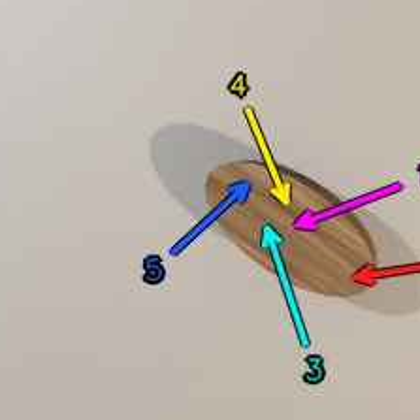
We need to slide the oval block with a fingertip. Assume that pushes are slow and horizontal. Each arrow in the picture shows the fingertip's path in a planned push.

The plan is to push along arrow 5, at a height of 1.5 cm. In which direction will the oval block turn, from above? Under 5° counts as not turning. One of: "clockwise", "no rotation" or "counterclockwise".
clockwise
